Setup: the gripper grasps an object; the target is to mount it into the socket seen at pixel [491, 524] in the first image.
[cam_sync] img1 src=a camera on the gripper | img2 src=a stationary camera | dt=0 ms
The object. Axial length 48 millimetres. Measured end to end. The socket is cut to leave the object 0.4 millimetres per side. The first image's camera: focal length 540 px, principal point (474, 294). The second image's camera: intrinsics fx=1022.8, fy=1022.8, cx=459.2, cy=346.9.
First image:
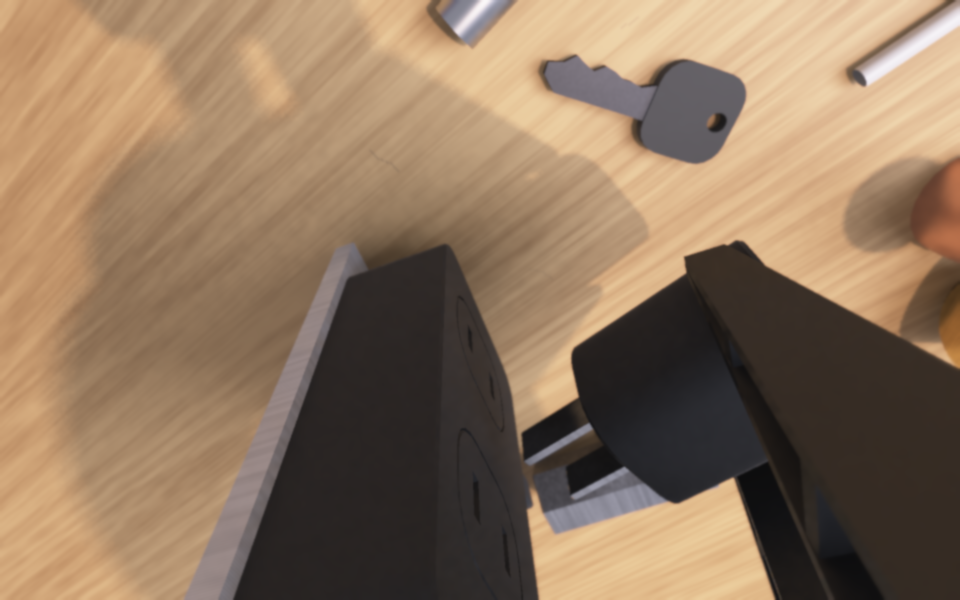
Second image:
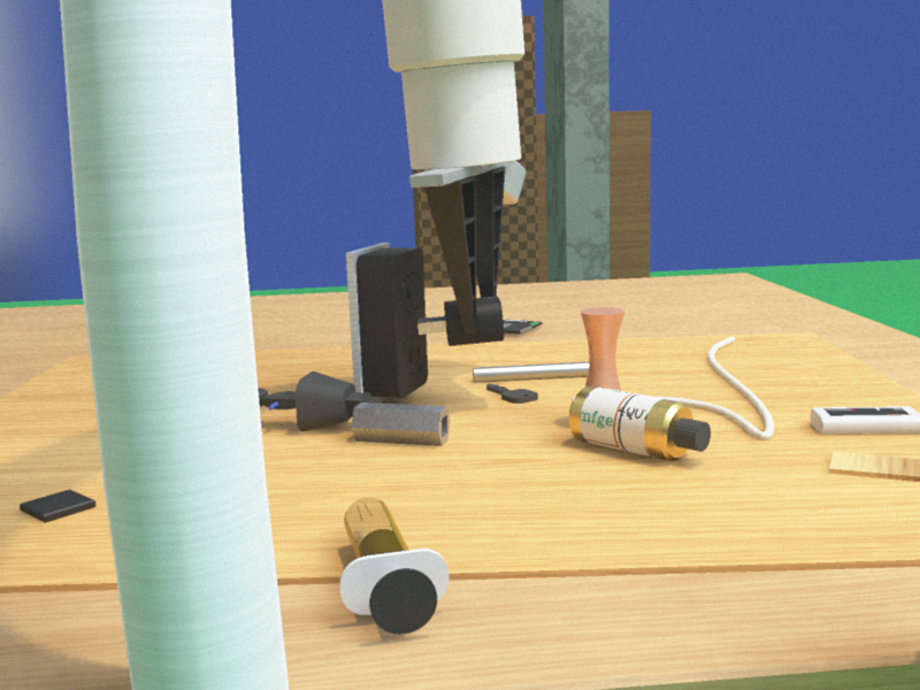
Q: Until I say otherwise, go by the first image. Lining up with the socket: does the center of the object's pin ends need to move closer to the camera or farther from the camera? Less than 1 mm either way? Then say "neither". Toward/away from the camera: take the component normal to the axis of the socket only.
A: closer
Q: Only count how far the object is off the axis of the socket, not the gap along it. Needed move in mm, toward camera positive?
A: 20.4 mm
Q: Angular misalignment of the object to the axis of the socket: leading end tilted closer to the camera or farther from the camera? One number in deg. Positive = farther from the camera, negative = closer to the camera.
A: 20
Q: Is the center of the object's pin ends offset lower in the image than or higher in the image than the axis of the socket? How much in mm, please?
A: higher, 6.1 mm
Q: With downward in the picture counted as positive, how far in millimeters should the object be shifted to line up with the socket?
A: +6.1 mm
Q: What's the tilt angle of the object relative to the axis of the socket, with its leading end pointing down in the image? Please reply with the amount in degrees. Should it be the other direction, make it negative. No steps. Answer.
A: 12
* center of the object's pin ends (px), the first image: (546, 467)
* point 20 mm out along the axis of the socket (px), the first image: (631, 488)
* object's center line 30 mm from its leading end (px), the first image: (696, 381)
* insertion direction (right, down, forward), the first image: [-0.94, 0.31, 0.15]
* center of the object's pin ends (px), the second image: (417, 326)
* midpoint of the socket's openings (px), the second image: (412, 292)
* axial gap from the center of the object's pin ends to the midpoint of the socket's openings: 7.3 mm
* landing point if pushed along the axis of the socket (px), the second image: (405, 326)
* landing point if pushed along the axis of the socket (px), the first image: (507, 477)
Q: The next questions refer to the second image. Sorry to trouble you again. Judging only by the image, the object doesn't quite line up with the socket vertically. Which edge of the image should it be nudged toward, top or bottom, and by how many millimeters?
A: Top, 19.5 mm
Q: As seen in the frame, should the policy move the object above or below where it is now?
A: Above
